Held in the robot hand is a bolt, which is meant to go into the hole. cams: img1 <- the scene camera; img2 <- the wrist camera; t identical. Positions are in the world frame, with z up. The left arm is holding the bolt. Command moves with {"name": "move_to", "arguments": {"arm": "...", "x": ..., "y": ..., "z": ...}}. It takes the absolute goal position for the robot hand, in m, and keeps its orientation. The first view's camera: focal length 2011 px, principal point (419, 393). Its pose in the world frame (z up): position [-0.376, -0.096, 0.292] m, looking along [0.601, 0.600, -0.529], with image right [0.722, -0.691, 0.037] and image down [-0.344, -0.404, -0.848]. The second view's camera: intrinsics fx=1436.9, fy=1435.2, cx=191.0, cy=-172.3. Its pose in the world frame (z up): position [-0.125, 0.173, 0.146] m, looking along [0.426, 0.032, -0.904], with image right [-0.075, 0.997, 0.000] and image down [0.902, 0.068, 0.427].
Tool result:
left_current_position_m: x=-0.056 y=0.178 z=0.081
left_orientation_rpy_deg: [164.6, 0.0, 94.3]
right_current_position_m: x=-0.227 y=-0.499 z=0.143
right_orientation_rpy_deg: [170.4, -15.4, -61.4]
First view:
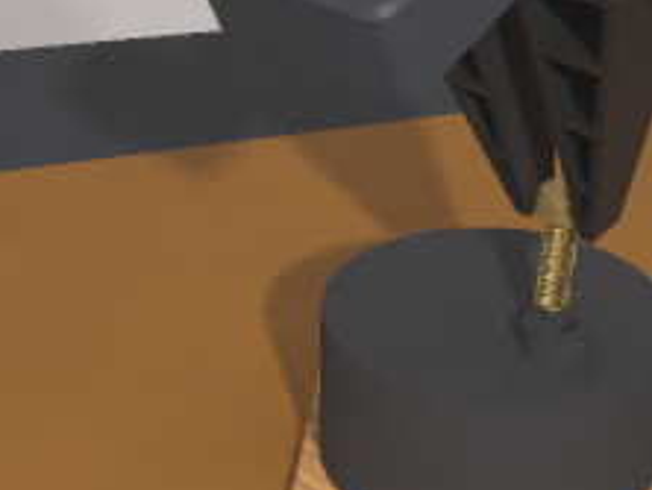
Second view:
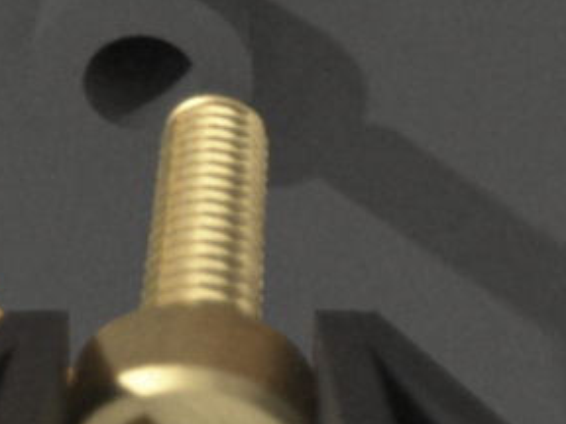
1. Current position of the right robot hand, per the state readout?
x=-0.227 y=-0.499 z=0.143

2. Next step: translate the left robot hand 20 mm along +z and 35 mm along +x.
{"name": "move_to", "arguments": {"arm": "left", "x": -0.021, "y": 0.178, "z": 0.101}}

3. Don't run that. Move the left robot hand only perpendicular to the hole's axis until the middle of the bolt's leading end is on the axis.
{"name": "move_to", "arguments": {"arm": "left", "x": -0.059, "y": 0.172, "z": 0.081}}
